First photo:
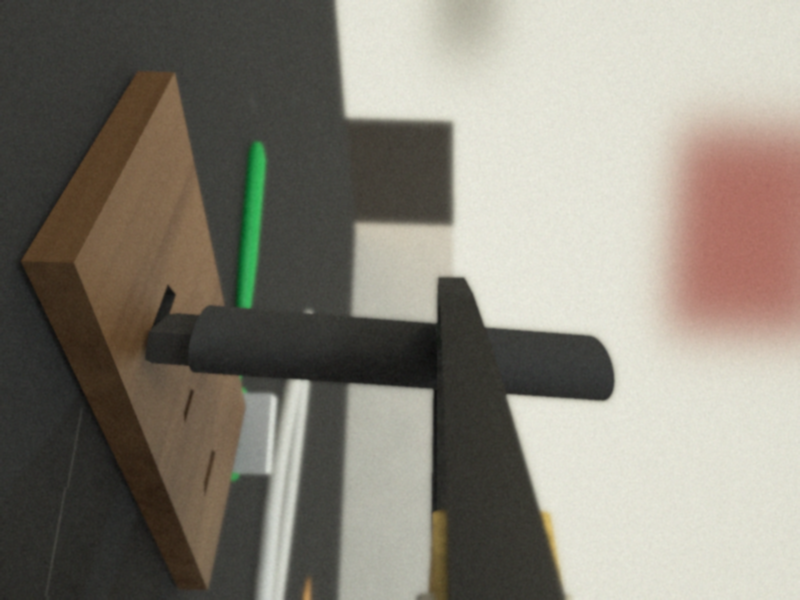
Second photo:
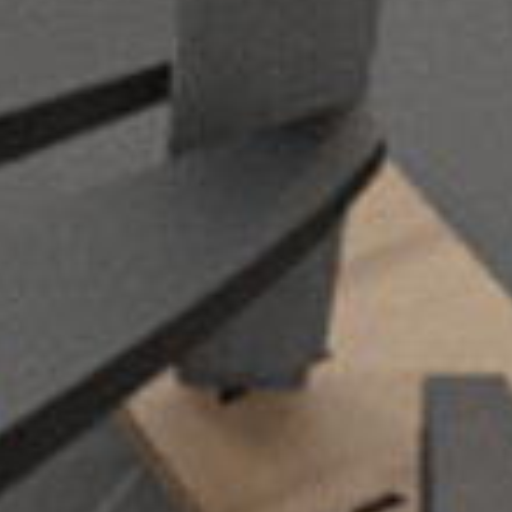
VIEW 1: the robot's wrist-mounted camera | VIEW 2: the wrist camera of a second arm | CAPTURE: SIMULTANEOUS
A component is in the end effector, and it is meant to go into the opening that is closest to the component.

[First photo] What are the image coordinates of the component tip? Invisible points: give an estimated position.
x=158, y=334
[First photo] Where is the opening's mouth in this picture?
x=161, y=318
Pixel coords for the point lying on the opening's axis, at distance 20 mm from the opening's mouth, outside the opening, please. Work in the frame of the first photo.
x=282, y=321
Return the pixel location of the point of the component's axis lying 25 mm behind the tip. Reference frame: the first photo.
x=313, y=345
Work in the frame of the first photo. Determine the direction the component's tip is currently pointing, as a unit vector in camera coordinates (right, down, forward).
[-0.99, -0.08, -0.07]
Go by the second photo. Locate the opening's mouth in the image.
x=268, y=368
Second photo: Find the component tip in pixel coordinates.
x=240, y=376
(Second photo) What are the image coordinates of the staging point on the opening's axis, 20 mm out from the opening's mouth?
x=274, y=253
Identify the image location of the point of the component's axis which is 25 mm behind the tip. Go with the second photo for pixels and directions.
x=254, y=240
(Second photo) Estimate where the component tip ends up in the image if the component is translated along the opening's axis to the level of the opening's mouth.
x=240, y=379
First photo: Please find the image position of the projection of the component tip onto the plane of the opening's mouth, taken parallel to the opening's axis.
x=155, y=334
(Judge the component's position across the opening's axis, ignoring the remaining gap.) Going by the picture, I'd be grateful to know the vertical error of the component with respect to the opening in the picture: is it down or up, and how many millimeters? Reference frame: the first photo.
Down, 3 mm
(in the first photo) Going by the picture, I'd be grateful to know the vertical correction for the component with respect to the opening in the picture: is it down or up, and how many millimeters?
Up, 3 mm
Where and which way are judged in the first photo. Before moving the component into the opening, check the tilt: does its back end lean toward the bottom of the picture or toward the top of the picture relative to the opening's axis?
Down
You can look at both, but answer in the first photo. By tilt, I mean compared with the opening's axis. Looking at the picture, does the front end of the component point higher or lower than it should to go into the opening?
higher
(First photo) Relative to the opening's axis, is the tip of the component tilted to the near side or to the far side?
Near side
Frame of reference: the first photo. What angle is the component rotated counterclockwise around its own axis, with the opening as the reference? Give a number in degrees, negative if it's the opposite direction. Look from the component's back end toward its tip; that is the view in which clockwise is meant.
-31
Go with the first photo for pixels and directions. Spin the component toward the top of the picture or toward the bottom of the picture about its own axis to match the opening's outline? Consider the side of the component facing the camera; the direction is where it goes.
Down
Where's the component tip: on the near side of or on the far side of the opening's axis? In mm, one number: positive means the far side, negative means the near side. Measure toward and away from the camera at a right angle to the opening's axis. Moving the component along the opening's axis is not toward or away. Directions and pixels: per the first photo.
-3
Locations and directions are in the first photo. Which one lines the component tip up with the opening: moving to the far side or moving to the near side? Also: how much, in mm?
3 mm to the far side
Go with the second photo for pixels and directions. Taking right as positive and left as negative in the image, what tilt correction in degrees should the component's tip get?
2°
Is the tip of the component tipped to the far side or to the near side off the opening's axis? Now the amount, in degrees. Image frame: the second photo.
4° to the far side
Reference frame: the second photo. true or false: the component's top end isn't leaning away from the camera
true
